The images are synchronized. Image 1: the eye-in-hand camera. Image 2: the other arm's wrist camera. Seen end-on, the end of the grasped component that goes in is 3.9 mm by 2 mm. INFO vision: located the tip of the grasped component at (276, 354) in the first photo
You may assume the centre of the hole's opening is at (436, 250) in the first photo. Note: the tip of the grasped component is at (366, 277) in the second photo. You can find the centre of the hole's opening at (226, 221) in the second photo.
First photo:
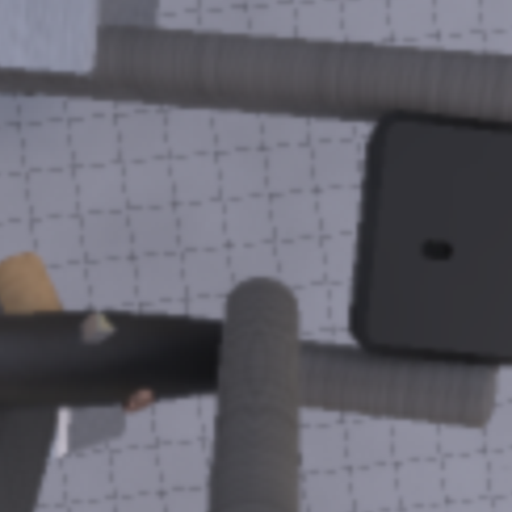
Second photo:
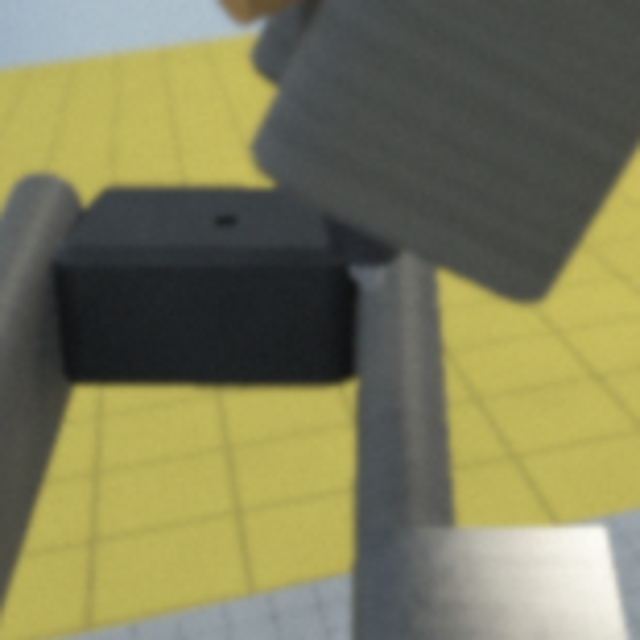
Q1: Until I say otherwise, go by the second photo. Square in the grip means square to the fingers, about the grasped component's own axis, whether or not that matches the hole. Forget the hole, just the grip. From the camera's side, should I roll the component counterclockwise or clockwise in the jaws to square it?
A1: clockwise

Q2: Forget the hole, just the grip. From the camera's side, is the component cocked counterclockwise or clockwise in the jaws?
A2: counterclockwise

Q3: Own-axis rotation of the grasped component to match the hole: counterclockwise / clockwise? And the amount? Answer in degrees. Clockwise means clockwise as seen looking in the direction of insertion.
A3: Can't tell exactly from this view: somewhere between 56 deg clockwise and 21 deg clockwise. I'd look again from closer, or from another side.

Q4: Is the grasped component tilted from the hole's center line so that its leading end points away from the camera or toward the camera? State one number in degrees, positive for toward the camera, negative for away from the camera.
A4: -34

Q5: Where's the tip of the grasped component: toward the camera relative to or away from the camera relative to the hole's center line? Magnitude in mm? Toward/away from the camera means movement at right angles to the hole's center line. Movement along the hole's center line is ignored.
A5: toward, 21.6 mm

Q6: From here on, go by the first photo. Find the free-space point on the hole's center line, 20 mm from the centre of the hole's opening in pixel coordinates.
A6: (458, 248)

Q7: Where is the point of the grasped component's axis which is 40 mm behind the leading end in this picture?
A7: (72, 359)

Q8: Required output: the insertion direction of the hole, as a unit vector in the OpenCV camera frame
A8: [-0.06, -0.13, 0.99]

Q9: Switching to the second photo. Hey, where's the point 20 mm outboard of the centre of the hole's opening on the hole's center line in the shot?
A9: (217, 43)

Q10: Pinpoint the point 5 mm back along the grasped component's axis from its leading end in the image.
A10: (367, 246)

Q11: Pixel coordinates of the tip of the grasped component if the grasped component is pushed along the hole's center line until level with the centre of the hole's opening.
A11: (366, 287)

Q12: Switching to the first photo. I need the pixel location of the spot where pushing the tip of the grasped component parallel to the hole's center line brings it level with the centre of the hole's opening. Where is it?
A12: (276, 353)

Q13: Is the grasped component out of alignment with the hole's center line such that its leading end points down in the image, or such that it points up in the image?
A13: down

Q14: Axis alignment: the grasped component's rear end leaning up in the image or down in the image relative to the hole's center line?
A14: up

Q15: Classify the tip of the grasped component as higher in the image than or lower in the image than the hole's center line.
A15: lower
